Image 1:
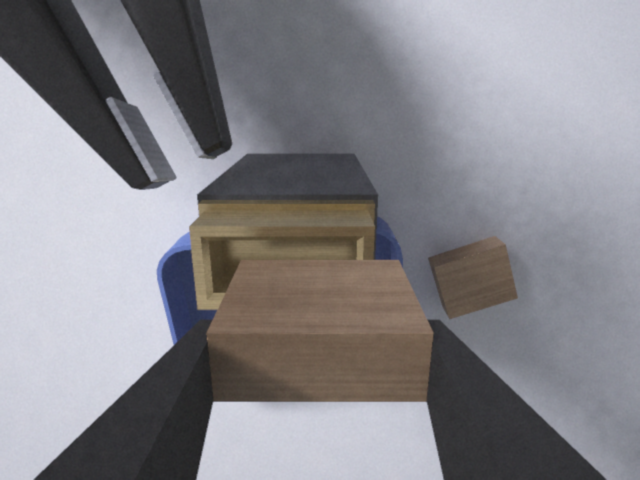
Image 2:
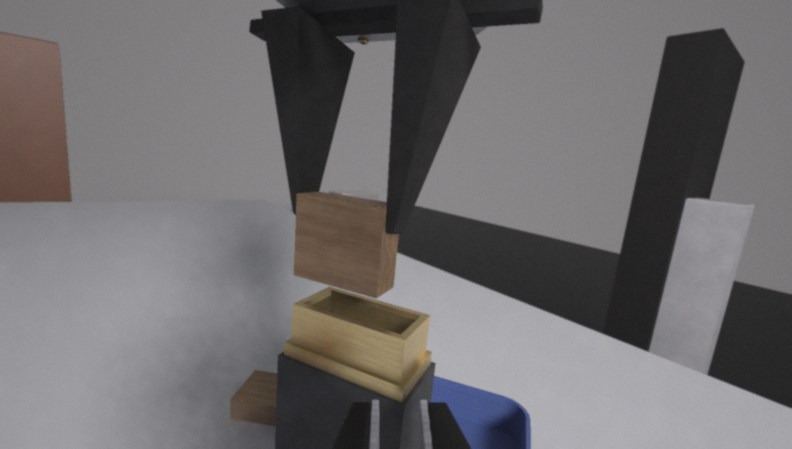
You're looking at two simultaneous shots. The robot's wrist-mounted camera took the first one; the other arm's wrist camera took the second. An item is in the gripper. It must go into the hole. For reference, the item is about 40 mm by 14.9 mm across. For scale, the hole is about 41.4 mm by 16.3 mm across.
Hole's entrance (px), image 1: (283,269)
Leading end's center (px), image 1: (320,286)
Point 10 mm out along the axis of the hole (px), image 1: (279,284)
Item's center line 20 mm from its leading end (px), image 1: (320,326)
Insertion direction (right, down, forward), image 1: [0.00, -0.33, 0.94]
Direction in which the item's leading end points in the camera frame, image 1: [0.00, -0.33, 0.94]
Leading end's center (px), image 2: (343,281)
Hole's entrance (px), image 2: (361,309)
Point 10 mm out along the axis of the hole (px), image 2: (363,286)
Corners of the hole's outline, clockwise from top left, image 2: (308,303), (331,291), (415,316), (398,331)
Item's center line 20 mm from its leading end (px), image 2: (346,234)
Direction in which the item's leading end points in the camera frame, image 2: [-0.09, 0.98, 0.19]
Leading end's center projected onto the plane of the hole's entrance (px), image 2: (341,302)
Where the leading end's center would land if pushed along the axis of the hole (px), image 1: (320,271)
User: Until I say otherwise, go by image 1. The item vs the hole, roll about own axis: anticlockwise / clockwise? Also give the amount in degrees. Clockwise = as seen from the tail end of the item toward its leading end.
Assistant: 0 degrees
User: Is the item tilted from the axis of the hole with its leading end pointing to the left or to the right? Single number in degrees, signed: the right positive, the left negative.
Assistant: 0
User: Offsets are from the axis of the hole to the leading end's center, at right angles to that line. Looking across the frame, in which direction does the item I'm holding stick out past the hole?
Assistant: To the right.
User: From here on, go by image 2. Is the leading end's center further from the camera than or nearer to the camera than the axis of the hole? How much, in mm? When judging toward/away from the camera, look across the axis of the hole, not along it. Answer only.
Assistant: Further, 6 mm
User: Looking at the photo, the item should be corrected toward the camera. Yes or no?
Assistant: Yes
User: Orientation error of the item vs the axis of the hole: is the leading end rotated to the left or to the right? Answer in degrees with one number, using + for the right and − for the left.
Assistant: 0
